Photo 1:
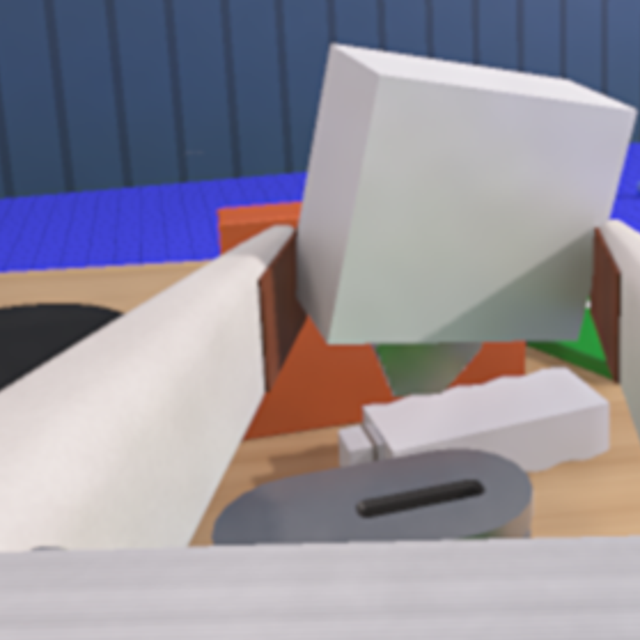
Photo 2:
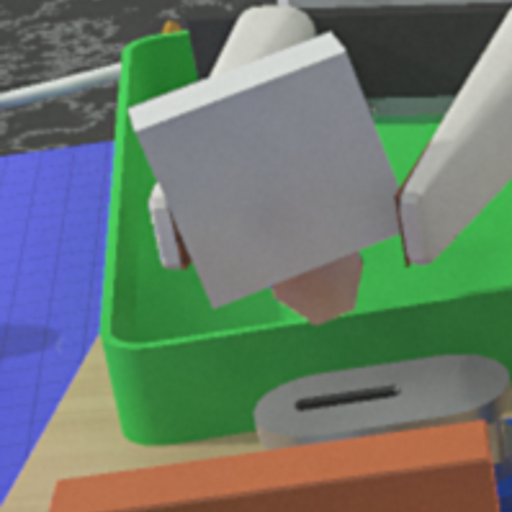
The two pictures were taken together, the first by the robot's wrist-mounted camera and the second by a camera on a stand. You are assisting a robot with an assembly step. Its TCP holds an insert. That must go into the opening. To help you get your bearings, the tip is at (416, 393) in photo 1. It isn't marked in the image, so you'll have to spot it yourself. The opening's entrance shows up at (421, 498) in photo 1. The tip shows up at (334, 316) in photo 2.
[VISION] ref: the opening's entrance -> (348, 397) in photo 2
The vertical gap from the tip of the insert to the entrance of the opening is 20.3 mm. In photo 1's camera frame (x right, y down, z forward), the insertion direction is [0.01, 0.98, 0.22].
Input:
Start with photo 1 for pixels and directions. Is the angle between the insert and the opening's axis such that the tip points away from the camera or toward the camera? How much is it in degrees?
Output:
Away, 2°

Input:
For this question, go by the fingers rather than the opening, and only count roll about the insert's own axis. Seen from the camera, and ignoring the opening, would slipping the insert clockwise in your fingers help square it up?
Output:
Yes

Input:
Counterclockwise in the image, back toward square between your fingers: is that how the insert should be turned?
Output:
No

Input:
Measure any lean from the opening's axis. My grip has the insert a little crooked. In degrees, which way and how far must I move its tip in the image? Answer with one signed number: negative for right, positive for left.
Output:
-13°

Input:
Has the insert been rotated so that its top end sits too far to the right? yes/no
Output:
yes

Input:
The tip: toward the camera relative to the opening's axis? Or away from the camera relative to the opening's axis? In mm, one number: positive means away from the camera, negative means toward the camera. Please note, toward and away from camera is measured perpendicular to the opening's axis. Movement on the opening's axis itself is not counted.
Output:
-0.1

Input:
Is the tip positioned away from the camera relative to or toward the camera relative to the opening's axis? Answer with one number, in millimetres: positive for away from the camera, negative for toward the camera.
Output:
-0.1

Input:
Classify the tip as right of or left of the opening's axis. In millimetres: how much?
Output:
Left, 0.1 mm

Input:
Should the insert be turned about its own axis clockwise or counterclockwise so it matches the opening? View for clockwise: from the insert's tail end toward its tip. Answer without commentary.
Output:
Clockwise

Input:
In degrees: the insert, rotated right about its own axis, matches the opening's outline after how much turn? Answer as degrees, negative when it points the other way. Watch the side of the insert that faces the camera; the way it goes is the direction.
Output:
-9

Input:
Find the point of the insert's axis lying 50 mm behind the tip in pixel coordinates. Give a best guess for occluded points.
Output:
(477, 118)

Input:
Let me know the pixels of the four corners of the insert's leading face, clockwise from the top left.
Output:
(391, 392), (439, 390), (442, 394), (394, 396)

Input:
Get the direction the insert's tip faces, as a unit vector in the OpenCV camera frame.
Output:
[-0.22, 0.95, 0.22]

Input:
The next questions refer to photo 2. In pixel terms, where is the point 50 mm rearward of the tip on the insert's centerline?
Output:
(248, 109)

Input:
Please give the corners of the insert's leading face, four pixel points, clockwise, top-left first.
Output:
(314, 323), (354, 307), (355, 309), (315, 325)

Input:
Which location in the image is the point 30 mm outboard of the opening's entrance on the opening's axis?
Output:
(327, 277)

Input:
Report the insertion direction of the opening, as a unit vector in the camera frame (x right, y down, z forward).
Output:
[0.06, 0.90, 0.43]

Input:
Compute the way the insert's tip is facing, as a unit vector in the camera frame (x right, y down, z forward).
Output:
[0.28, 0.88, 0.38]

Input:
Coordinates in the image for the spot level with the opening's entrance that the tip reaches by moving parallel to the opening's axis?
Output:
(348, 397)

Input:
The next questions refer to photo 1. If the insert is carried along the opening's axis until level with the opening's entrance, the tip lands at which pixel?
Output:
(420, 498)

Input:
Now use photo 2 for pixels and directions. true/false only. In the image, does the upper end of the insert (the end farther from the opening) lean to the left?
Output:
true
